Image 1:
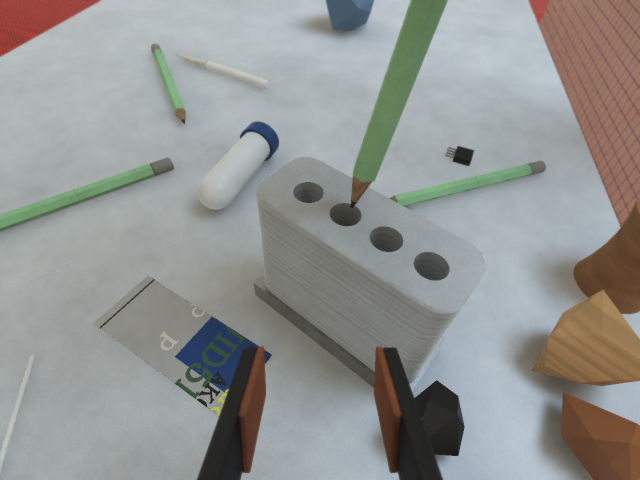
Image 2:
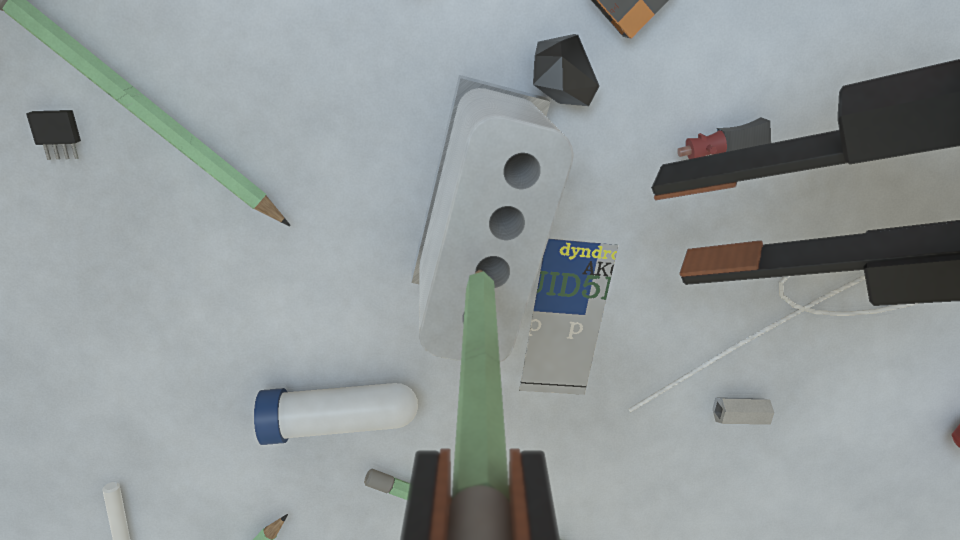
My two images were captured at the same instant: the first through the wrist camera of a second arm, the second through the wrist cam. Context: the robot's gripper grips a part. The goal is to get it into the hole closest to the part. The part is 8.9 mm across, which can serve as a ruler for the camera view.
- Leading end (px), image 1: (351, 207)
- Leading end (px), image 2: (480, 270)
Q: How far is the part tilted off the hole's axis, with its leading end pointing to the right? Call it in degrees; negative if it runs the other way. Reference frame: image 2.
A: +3
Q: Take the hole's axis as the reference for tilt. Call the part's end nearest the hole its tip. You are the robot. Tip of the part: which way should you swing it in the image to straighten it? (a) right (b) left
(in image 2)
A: b
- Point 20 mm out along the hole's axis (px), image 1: (352, 170)
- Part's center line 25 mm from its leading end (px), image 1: (372, 151)
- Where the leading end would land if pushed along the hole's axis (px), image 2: (479, 270)
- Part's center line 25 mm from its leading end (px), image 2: (480, 294)
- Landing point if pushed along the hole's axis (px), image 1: (351, 207)
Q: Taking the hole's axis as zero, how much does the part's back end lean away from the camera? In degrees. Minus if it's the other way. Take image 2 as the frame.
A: -8
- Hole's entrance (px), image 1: (345, 214)
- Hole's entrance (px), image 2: (492, 272)
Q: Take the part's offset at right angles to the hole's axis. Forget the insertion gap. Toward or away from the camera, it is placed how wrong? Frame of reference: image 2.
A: Too much toward the camera
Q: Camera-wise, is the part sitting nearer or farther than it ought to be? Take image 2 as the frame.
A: nearer
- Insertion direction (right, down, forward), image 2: [-0.08, -0.40, 0.91]
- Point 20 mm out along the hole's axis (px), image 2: (499, 298)
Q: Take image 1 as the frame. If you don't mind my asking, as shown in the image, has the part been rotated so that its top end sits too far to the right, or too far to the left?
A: Its top end sits 8° too far to the right.
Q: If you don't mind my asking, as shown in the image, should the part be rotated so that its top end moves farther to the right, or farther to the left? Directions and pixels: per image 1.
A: Its top end should move 8° farther to the left.
